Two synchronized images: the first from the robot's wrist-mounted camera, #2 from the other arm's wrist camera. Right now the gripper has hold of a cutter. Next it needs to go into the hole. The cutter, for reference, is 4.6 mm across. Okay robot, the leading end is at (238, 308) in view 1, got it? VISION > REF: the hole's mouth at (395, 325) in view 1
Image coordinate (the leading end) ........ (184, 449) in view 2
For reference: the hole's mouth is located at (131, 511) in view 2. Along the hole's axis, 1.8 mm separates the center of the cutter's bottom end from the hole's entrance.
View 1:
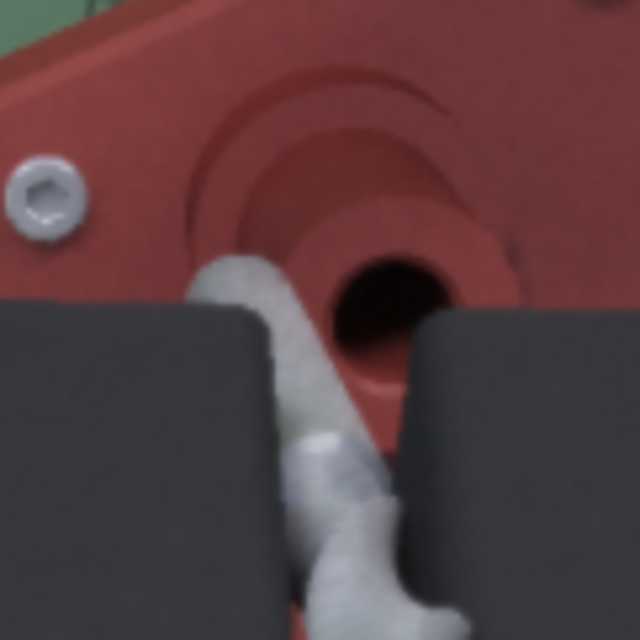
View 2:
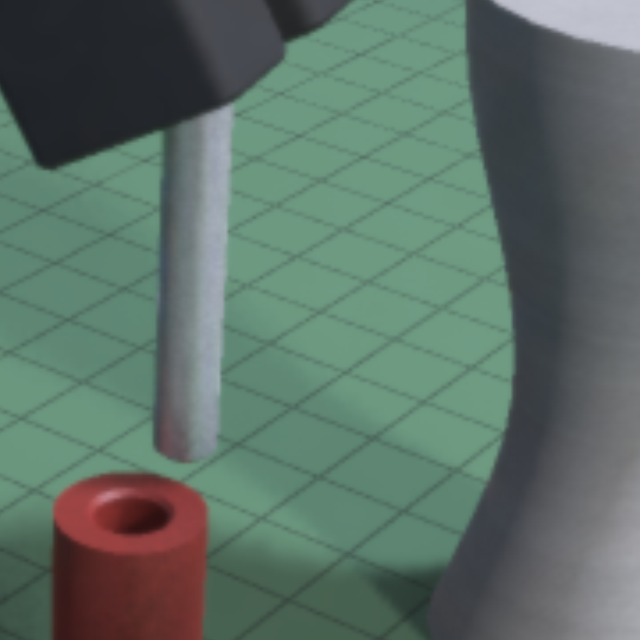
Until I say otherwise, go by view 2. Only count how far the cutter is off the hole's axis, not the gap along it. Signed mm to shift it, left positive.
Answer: 3.6 mm
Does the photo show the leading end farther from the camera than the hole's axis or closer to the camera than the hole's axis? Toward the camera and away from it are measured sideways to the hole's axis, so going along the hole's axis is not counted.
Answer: farther
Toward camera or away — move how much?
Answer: 5.8 mm toward the camera.
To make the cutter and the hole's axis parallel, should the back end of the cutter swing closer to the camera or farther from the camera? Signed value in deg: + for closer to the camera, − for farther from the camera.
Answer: -1
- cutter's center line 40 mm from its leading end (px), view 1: (365, 594)
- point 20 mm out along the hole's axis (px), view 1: (462, 446)
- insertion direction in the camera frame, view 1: [-0.07, -0.30, 0.95]
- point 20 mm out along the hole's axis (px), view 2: (140, 255)
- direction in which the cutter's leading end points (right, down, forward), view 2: [-0.08, 0.86, 0.50]
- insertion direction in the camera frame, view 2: [-0.08, 0.87, 0.48]
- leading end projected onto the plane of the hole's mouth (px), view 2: (183, 470)
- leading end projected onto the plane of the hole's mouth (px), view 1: (235, 299)
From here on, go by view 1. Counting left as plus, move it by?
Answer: -6.7 mm
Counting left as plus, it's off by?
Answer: 6.7 mm
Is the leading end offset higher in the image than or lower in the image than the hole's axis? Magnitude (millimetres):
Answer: higher, 1.2 mm
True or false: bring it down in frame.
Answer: True
